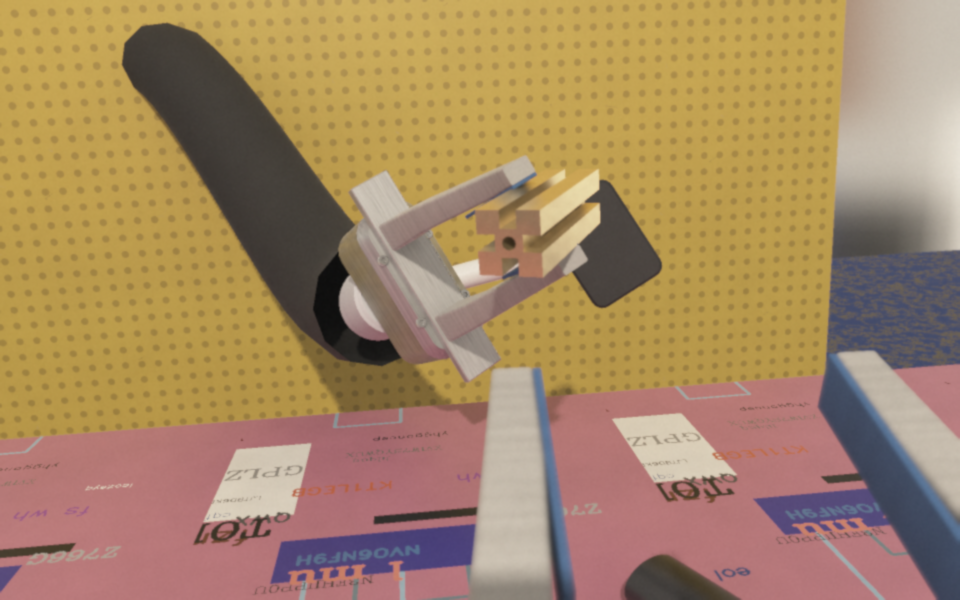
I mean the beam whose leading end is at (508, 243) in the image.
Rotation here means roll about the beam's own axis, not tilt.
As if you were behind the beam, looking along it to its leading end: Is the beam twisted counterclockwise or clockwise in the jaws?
counterclockwise
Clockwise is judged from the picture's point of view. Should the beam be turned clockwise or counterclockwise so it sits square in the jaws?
counterclockwise
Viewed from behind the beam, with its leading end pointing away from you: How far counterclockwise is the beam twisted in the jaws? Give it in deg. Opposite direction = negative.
+29
